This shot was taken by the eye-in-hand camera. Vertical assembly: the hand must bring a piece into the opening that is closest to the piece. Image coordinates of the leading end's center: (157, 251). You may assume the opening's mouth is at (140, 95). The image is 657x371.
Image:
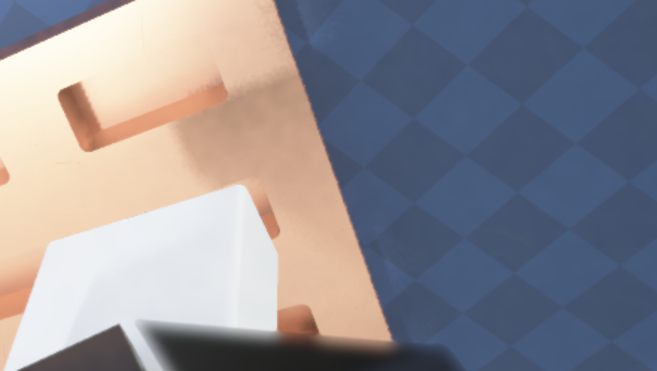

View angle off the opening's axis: 19°
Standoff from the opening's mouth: 64.0 mm
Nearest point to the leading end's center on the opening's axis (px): (106, 225)
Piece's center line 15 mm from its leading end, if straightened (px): (151, 301)
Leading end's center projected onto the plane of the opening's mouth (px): (176, 113)
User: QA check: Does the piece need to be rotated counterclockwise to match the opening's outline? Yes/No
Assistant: No
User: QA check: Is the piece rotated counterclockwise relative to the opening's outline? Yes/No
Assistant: Yes
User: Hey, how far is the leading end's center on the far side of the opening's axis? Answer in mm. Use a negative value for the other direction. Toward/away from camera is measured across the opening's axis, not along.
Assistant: 2.8
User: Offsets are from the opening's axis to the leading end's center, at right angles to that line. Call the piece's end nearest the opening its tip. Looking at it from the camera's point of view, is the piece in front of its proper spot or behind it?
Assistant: behind
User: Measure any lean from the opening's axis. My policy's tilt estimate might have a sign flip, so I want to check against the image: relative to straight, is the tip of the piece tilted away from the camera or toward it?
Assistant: The tip is tilted toward the camera.
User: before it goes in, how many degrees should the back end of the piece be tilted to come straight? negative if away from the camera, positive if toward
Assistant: +10°
